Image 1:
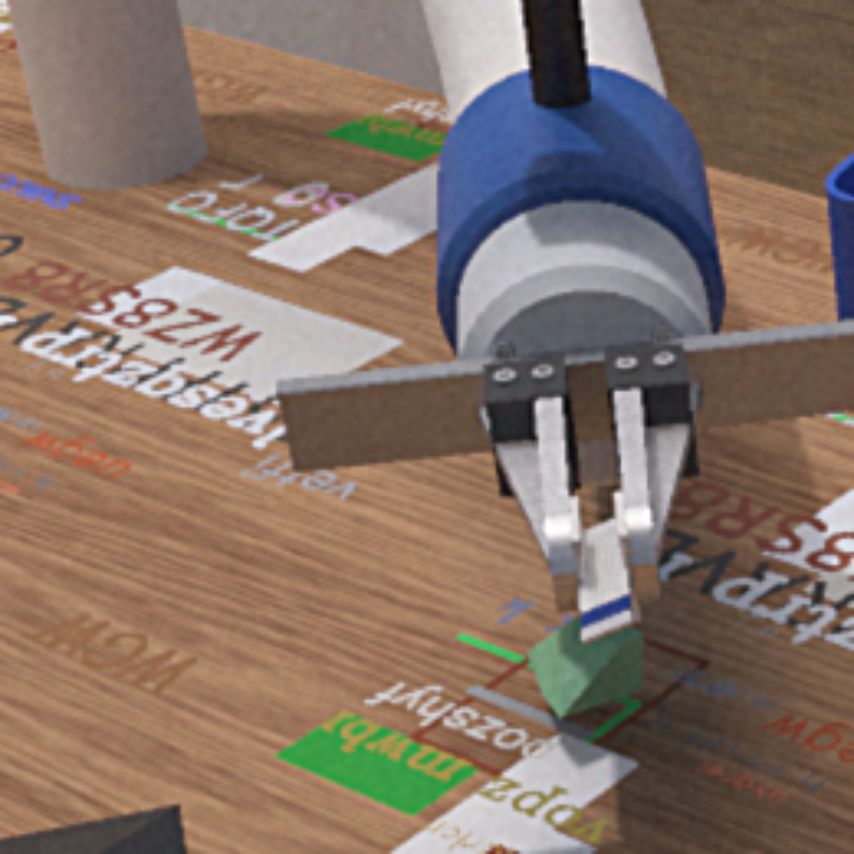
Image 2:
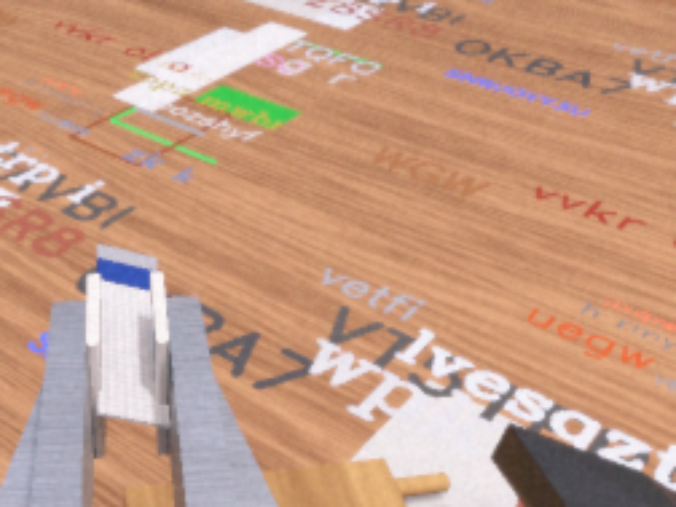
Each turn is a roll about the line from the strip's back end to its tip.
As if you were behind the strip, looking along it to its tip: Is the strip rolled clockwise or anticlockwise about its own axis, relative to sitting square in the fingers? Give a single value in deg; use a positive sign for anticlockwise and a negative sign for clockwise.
-18

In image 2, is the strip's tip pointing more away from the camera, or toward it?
away

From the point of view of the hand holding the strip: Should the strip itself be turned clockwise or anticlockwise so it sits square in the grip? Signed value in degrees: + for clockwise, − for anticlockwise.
-18

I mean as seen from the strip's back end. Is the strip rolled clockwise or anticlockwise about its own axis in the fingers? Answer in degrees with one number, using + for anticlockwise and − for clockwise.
-18

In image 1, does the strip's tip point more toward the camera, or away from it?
toward
